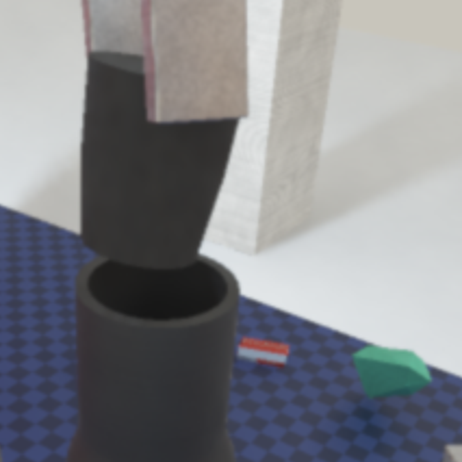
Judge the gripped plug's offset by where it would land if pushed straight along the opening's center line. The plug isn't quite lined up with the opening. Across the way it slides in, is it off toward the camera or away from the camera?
away
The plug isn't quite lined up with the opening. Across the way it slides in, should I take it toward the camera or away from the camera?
toward
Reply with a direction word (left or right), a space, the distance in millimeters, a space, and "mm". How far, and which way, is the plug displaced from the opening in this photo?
left 3.9 mm
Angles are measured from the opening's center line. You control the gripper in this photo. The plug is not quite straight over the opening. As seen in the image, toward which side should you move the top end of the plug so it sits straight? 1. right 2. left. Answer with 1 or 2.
2
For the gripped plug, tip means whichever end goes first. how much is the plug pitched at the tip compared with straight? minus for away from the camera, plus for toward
+8°
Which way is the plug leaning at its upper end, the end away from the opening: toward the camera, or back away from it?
Back away from it
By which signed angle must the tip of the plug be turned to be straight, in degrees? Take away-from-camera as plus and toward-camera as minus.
+8°
